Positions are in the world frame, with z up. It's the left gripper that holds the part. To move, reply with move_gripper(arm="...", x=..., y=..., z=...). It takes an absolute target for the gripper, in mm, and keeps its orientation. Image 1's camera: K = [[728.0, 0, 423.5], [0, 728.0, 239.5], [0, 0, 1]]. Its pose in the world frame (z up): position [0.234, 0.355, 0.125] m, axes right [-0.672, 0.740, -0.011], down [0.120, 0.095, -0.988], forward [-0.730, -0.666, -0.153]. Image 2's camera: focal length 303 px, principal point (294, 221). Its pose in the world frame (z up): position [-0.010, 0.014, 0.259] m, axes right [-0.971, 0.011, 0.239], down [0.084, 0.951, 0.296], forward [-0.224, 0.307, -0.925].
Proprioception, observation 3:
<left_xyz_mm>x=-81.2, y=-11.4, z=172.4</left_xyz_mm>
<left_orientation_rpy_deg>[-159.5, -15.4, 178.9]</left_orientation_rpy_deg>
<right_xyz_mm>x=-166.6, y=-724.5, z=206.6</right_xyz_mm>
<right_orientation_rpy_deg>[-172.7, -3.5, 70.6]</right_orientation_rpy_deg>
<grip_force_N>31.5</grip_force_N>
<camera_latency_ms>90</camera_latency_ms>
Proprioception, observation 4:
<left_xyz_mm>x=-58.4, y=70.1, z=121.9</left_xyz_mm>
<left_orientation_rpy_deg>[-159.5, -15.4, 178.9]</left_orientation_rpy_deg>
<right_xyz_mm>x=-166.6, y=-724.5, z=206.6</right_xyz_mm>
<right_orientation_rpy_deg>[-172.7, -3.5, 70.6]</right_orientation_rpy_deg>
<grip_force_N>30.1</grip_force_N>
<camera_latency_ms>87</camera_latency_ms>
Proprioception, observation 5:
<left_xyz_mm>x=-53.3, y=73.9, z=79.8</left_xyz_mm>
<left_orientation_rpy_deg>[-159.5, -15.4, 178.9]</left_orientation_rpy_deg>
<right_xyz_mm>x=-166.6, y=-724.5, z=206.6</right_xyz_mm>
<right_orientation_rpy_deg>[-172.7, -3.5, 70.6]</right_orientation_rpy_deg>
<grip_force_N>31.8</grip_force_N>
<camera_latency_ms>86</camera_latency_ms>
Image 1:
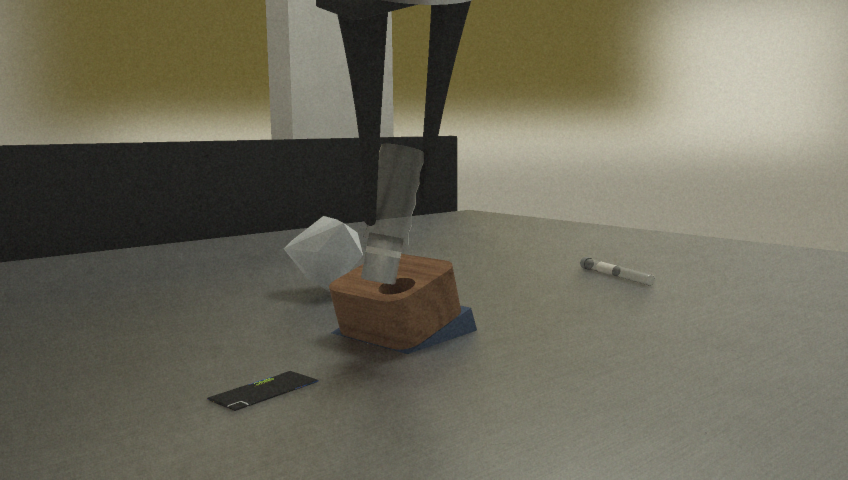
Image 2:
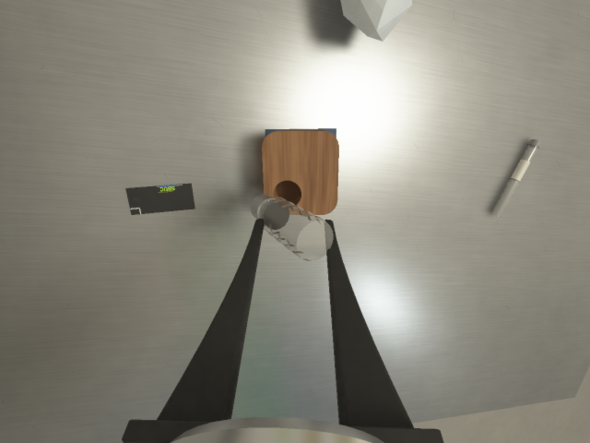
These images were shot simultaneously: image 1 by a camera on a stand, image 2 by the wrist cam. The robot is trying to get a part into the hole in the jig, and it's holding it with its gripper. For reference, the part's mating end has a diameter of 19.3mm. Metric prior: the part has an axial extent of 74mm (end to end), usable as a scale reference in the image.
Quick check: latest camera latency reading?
86 ms

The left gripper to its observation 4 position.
move_gripper(arm="left", x=-58.4, y=70.1, z=121.9)
